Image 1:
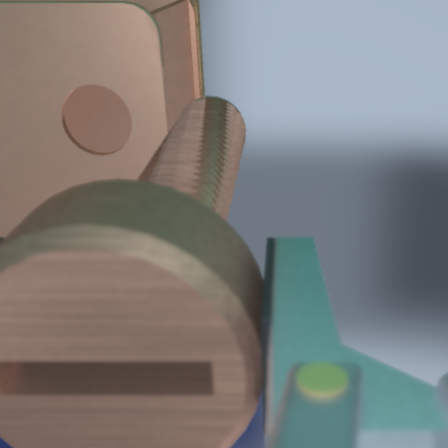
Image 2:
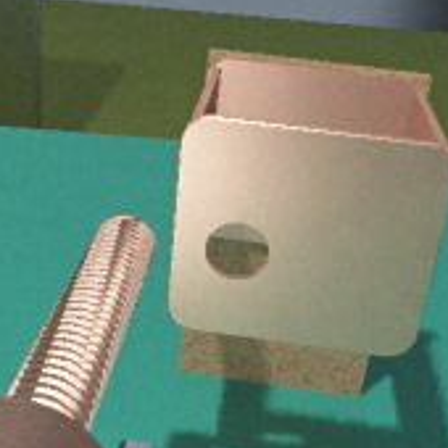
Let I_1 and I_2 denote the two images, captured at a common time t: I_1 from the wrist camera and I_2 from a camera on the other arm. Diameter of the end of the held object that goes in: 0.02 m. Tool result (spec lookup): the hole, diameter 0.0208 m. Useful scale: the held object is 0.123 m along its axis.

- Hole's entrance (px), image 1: (96, 120)
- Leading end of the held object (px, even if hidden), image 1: (212, 129)
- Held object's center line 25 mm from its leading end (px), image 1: (202, 153)
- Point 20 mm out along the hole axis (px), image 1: (76, 137)
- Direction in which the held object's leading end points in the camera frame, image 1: [0.00, -0.48, 0.88]
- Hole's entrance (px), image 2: (236, 251)
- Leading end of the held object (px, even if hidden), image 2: (126, 241)
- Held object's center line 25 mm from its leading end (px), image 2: (109, 279)
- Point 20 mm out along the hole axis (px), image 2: (231, 281)
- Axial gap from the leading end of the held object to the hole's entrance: 6 mm
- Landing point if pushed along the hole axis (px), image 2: (130, 233)
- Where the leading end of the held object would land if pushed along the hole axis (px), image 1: (214, 125)

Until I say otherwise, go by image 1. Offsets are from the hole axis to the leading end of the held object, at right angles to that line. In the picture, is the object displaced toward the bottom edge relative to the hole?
Yes

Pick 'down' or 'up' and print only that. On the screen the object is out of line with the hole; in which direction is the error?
down

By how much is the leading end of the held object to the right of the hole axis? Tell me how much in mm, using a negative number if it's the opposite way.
35

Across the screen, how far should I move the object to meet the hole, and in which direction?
35 mm to the left

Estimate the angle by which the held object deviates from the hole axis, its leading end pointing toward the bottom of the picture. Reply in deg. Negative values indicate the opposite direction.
0
